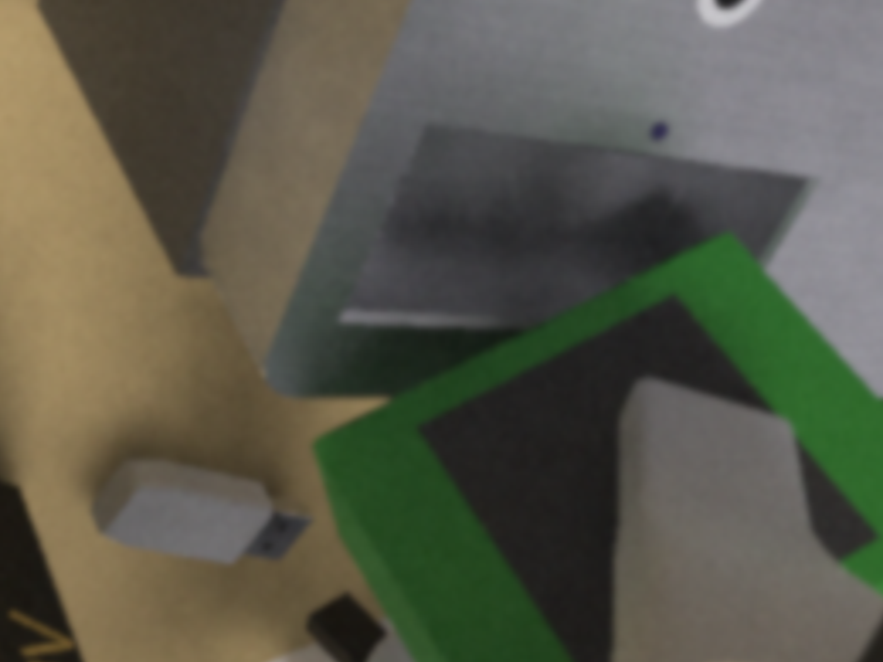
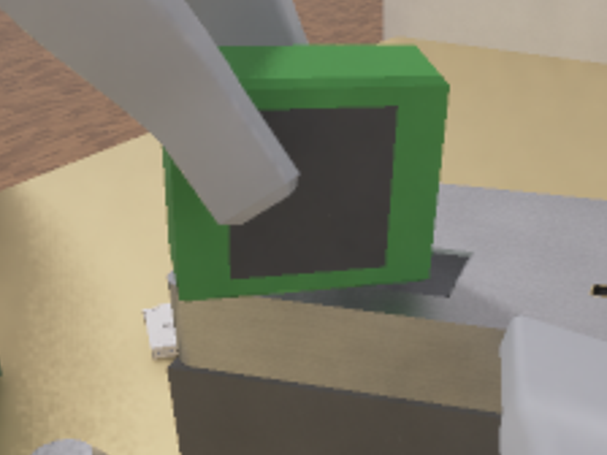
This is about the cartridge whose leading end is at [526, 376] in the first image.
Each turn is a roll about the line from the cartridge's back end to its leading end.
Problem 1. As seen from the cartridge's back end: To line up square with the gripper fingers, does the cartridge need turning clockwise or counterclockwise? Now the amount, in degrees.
Clockwise, 29°
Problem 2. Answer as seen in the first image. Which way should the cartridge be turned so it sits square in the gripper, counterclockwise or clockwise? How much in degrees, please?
Clockwise, 29°
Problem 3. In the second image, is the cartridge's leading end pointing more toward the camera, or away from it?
Away
